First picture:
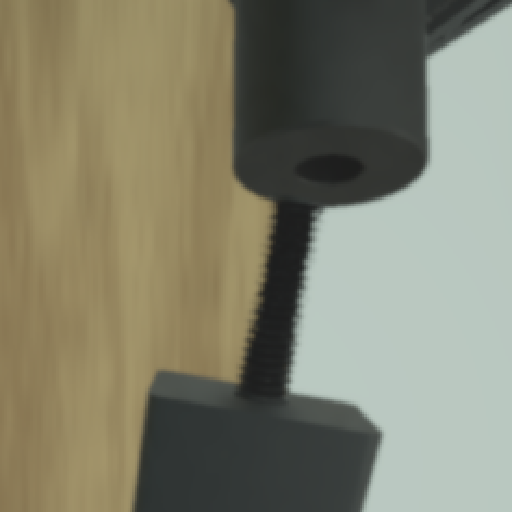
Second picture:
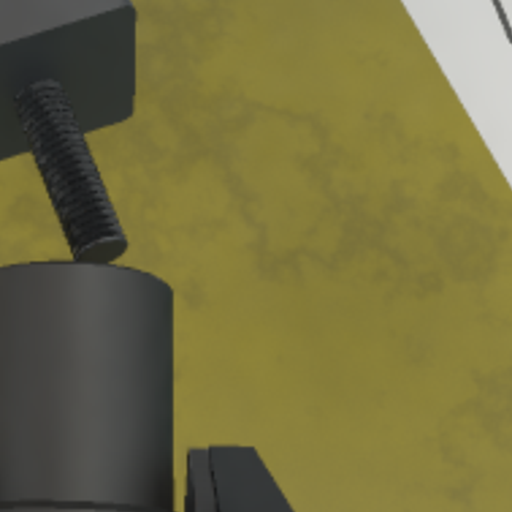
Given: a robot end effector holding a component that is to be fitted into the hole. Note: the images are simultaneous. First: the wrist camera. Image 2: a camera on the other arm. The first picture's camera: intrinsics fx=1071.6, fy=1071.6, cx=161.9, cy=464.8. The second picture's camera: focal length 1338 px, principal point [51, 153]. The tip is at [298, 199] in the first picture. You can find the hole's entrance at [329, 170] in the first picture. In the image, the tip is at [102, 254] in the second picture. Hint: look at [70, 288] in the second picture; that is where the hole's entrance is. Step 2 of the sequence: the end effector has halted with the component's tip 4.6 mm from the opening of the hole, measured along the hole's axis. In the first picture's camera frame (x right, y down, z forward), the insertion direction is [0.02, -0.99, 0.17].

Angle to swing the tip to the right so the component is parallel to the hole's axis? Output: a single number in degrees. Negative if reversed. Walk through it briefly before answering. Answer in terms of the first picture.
Tip at [298, 199]
30 mm back along its center line: [243, 488]
If it were straight, that would be at [298, 496]
The difference has a component of 58.8 px to the left
At about 10.01 px/mm, that's 58.8 / 10.01 = 5.9 mm
Its tail end leans asin(5.9 / 30) = 11° that way, so its tip points to the right
=> -11
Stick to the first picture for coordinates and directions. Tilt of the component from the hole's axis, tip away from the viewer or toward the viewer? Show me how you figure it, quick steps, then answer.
If it were straight, the component would be seen about 66° from end-on
It's seen about 86° from end-on
Its tail end leans 86 - 66 = 20° away from the viewer, so its tip points toward the viewer
=> toward
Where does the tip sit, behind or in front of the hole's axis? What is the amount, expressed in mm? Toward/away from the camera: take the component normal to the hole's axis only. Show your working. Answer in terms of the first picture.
The first picture: tip at [298, 199], hole at [329, 170]
The second picture: tip at [102, 254], hole at [70, 288]
Let g be the gap along the axis, d the offset away from the first picture's camera, and s the offset to the right in the first picture
s ≈ -3.1 mm
In the first picture it looks 2.6 mm out along the axis: 0.91 g + 0.42 d + 0.01 s = 2.6
In the second picture it looks 3.2 mm across the axis (right is positive): -0.99 d + 0.11 s = 3.2
Solving: g = 4.5 mm, d = -3.6 mm
=> in front, 3.6 mm
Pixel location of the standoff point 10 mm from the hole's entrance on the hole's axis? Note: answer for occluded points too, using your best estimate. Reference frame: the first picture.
[329, 262]
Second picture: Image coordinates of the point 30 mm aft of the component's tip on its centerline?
[10, 27]
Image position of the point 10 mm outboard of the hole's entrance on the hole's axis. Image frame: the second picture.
[72, 192]
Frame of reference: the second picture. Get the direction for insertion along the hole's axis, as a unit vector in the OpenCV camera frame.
[-0.03, 0.93, -0.36]
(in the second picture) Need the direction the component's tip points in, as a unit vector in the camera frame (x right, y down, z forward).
[0.33, 0.81, -0.48]
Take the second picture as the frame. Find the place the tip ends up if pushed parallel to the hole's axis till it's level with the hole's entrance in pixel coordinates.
[101, 298]
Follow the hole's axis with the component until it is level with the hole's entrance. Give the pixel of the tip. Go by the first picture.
[298, 156]
